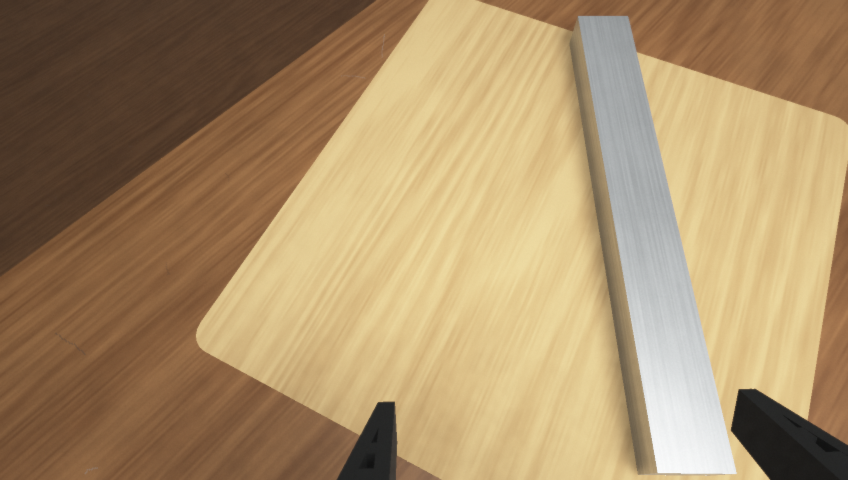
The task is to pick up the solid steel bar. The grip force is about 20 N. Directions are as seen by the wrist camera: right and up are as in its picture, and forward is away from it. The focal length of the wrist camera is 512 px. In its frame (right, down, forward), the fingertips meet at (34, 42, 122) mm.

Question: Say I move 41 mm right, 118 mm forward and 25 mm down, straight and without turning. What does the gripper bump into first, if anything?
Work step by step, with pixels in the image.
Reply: Path of the gripper's tip: (565, 416) to (582, 382)
Height above the table: 114 mm to -2 mm
After 97 mm, a finger hits the solid steel bar at (676, 395).
Answer: The solid steel bar
